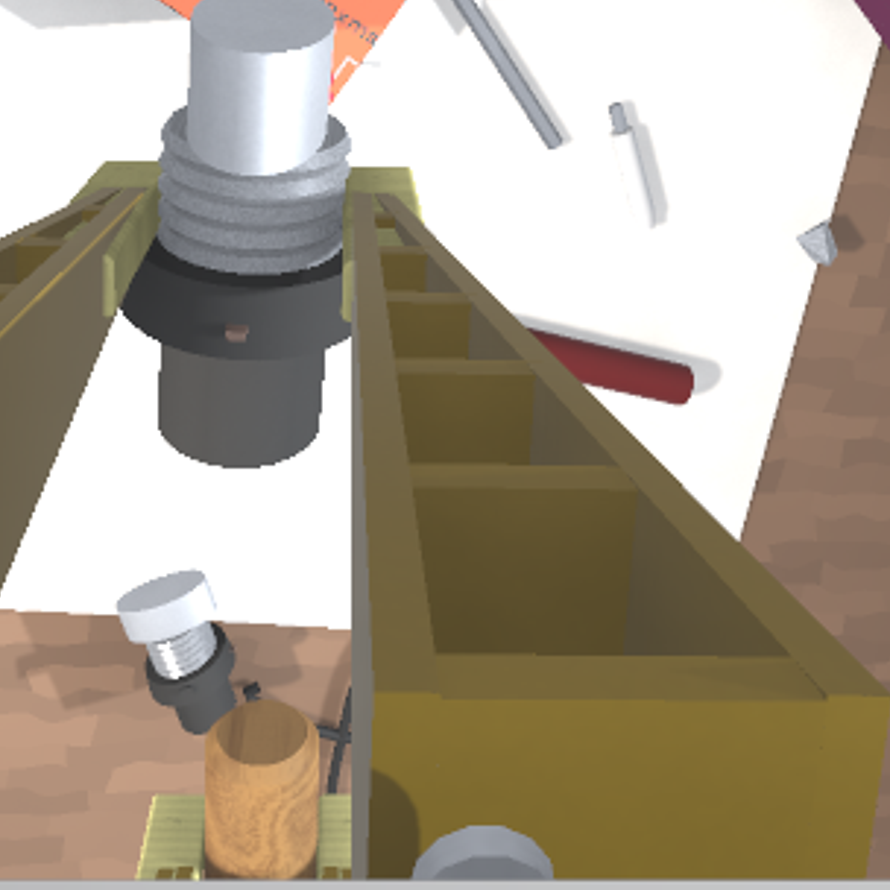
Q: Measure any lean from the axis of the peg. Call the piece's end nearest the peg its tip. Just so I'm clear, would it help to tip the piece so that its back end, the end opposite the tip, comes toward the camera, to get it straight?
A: No
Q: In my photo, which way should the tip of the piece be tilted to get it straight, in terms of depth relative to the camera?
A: Toward the camera
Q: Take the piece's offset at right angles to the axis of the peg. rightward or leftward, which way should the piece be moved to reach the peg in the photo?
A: rightward
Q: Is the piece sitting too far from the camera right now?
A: No
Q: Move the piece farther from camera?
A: Yes
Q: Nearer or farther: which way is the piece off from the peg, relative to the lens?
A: Nearer
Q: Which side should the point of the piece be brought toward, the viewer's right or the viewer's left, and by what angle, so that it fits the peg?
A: The viewer's right, 3°
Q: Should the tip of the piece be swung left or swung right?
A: It should be swung right.
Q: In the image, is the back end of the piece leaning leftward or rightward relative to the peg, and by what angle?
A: Rightward, 3°
